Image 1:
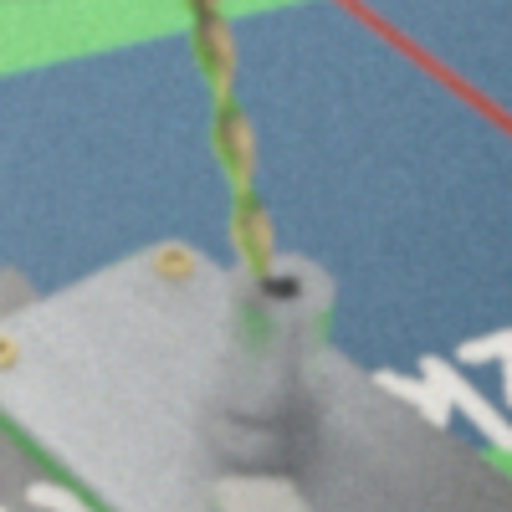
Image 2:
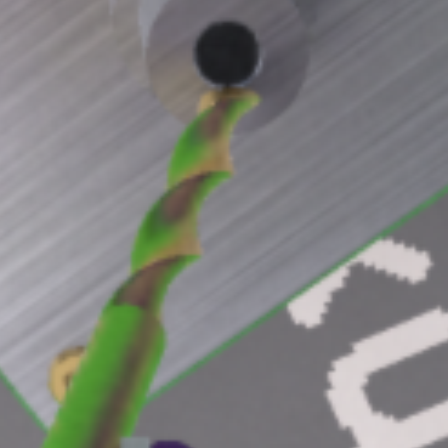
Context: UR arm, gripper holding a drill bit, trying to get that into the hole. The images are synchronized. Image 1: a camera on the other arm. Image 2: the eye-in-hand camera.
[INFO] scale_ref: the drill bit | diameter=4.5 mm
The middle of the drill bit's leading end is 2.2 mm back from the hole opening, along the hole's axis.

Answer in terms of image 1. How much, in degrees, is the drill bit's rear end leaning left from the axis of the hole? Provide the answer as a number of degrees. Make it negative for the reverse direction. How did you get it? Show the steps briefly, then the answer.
Leading end at [258, 269]
30 mm back along its center line: [207, 24]
If it were straight, that would be at [291, 45]
The difference has a component of 88.4 px left
At about 9.7 px/mm, that's 88.4 / 9.7 = 9.1 mm
Its rear end leans asin(9.1 / 30) = 18° that way, so its leading end points right
Final answer: 18
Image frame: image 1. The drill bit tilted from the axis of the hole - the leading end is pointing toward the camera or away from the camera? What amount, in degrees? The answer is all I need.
Toward, 11°
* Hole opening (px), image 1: [281, 284]
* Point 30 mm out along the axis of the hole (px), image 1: [316, 62]
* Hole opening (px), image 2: [227, 55]
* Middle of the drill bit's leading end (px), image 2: [229, 100]
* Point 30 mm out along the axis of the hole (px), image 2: [260, 152]
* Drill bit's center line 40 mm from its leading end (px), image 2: [102, 402]
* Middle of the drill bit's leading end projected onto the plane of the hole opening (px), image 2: [227, 93]
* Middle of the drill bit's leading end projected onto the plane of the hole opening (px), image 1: [256, 284]
